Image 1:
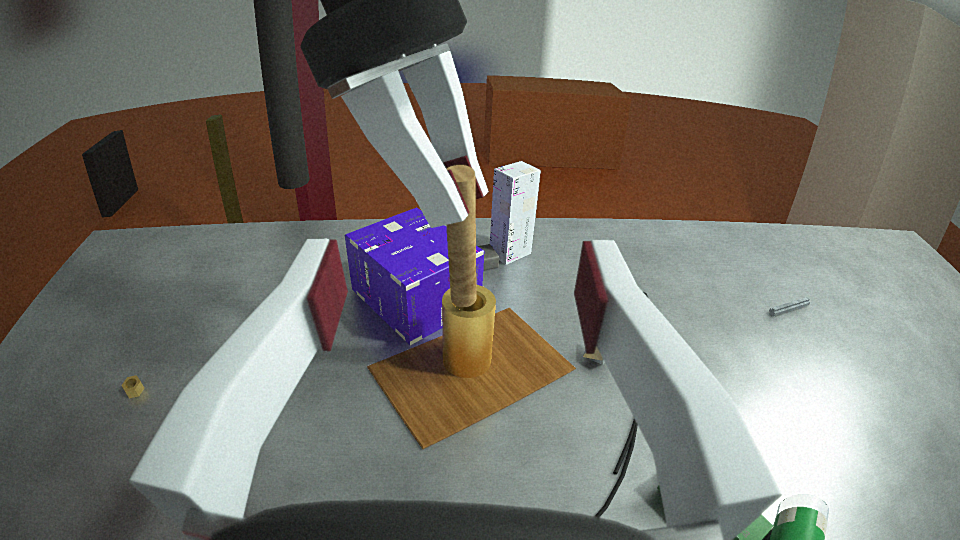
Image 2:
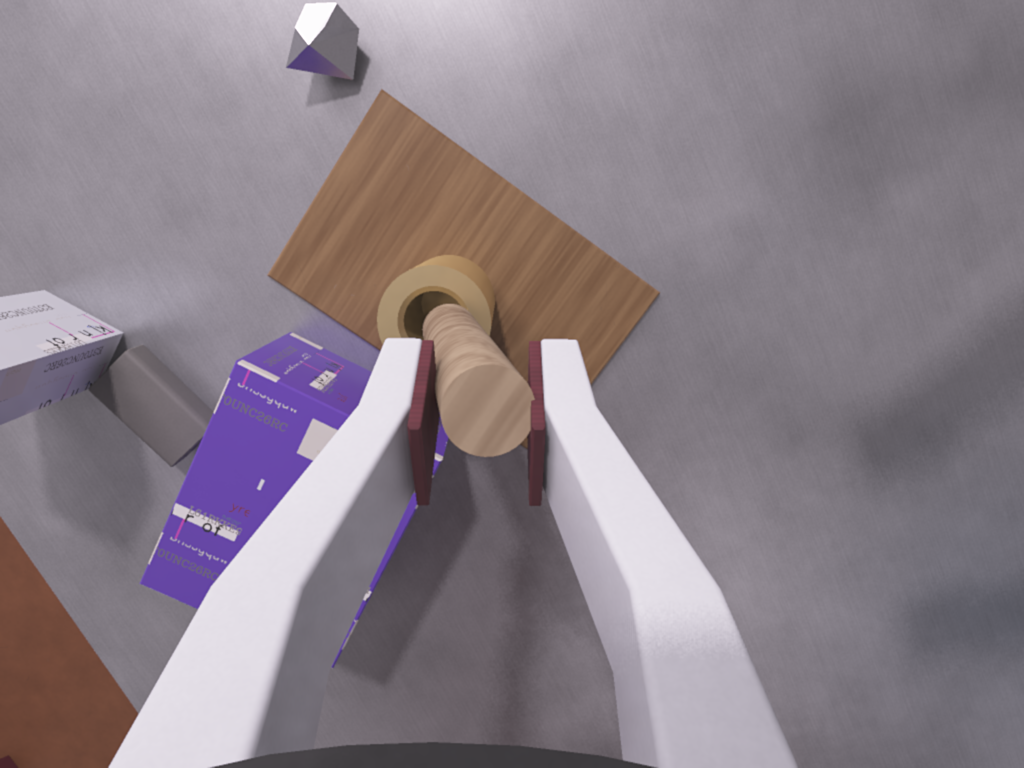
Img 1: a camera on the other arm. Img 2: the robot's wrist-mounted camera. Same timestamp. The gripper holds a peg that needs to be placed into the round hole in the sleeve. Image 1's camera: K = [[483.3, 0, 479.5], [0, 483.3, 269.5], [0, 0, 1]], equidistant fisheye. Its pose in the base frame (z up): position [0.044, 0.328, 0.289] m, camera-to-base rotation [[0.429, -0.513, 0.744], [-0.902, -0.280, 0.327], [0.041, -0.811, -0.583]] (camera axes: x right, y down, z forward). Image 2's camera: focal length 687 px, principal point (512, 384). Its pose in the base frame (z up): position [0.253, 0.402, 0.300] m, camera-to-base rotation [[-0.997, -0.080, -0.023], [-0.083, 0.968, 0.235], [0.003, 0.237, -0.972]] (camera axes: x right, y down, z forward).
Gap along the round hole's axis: 5.7 mm
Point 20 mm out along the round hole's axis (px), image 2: (426, 332)
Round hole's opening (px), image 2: (434, 322)
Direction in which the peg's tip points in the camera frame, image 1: [0.00, 0.72, 0.70]

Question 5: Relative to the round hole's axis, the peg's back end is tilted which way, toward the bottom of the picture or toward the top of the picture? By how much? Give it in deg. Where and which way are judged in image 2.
1° up

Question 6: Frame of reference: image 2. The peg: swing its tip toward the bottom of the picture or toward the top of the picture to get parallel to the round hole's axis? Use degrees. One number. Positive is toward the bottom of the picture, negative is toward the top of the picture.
-1
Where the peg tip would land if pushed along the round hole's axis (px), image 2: (451, 328)
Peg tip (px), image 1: (463, 297)
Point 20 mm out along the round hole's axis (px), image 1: (469, 276)

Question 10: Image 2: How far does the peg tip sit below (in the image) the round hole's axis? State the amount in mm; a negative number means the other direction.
+1.7

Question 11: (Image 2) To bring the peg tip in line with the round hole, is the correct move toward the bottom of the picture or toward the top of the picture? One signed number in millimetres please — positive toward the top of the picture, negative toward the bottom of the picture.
+1.7
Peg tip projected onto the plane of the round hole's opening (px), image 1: (463, 304)
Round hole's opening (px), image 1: (468, 300)

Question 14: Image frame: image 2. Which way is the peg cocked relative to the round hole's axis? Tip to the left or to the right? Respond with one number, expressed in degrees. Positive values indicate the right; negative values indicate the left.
-9
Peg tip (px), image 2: (449, 330)
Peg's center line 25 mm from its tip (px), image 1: (462, 270)
